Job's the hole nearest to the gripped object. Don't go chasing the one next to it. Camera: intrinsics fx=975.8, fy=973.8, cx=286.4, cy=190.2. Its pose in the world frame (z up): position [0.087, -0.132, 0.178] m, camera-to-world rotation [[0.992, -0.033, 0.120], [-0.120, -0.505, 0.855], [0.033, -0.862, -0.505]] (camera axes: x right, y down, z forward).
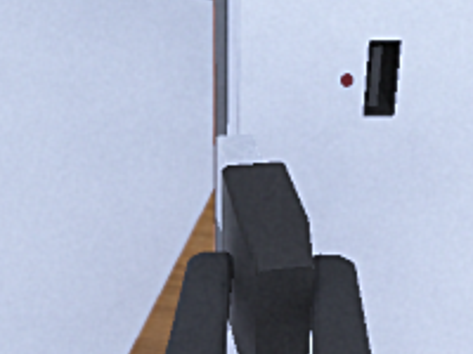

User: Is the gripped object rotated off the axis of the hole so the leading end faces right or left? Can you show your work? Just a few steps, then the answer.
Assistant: Leading end at (233, 176)
20 mm back along its center line: (264, 268)
If it were straight, that would be at (244, 266)
The difference has a component of 18.9 px right
At about 9.19 px/mm, that's 18.9 / 9.19 = 2.1 mm
Its rear end leans asin(2.1 / 20) = 6° that way, so its leading end points left
Answer: left
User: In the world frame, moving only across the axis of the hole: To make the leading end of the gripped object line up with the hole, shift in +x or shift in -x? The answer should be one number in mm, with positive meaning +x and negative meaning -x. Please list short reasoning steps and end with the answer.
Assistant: Move right ≈ 22.8 mm, along [0.96, -0.02, 0.29]
Move away from the camera ≈ 3.8 mm, along [0.29, -0.01, -0.96]
x: 22.8 × 0.96 + 3.8 × 0.29 = 23.0 mm
Answer: 23.0
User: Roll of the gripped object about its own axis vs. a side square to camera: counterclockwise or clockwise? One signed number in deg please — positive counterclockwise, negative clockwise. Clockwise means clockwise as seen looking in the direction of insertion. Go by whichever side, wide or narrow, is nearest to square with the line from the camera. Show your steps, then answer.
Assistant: Across its leading end, its midline runs from (216, 177) to (251, 174)
Square to the camera, that would run from (216, 181) to (250, 170)
So it's rolled about 16° clockwise
Answer: -16
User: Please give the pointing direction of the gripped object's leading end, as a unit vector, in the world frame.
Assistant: [-0.10, 1.00, 0.02]
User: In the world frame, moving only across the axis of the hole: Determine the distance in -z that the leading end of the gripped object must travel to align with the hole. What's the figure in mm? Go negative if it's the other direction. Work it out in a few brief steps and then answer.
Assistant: Move right ≈ 22.8 mm, along [0.96, -0.02, 0.29]
Move away from the camera ≈ 3.8 mm, along [0.29, -0.01, -0.96]
z: 22.8 × 0.29 + 3.8 × -0.96 = 3.0 mm
Answer: -3.0
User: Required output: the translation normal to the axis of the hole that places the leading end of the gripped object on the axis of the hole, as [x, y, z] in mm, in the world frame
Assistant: [22.9, -0.4, 2.9]
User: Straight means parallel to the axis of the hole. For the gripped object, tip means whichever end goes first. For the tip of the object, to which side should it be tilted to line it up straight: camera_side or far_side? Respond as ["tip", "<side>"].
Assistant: ["tip", "far_side"]
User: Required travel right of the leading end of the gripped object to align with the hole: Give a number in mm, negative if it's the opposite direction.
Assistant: 22.8
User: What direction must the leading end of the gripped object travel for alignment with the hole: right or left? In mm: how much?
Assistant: 22.8 mm right
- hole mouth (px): (381, 79)
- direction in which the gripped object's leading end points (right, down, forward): [-0.21, -0.52, 0.83]
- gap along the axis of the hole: 22.6 mm
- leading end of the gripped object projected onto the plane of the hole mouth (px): (225, 99)
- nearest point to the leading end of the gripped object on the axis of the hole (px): (415, 151)
